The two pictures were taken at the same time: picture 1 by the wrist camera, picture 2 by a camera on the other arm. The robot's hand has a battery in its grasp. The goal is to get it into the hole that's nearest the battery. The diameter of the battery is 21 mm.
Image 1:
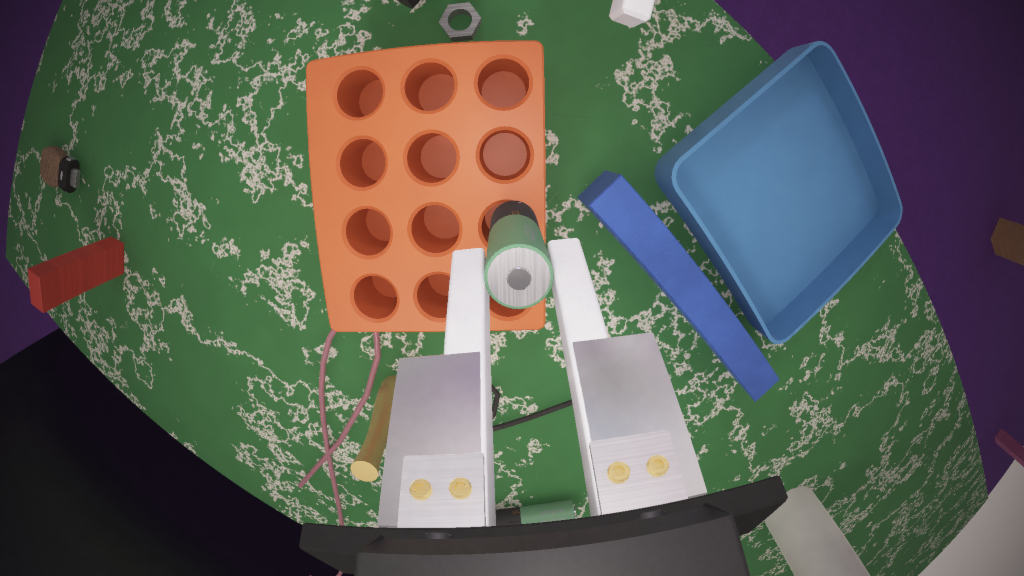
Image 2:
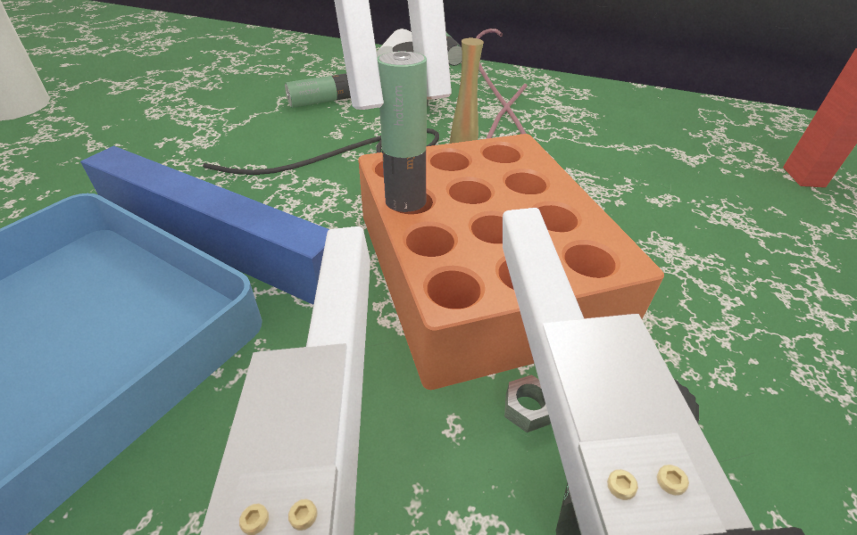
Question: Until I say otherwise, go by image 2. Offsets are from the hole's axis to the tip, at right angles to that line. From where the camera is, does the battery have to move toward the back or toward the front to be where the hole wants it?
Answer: back
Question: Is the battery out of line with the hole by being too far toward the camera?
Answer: Yes
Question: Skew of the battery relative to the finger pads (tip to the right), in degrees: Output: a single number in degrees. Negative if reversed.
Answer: 0
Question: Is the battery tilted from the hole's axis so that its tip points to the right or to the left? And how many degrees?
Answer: Right, 1 deg
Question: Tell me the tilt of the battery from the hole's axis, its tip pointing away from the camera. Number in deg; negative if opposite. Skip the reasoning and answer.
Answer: -4
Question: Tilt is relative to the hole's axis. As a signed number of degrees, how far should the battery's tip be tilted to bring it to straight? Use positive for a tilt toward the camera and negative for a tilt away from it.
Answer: -4°
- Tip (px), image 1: (513, 222)
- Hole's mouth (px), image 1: (506, 227)
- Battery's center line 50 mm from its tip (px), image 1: (517, 257)
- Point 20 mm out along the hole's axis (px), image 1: (506, 236)
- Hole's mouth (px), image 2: (410, 199)
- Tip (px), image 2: (405, 201)
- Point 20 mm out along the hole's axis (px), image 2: (411, 165)
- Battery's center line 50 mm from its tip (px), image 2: (403, 105)
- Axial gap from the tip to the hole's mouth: 0.8 mm
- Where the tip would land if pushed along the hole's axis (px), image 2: (405, 202)
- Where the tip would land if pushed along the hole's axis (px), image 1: (513, 222)
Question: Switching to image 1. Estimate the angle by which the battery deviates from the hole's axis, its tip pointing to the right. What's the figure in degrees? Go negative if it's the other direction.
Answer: 0
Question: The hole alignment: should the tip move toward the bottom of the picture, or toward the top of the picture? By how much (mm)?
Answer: Down, 2.4 mm
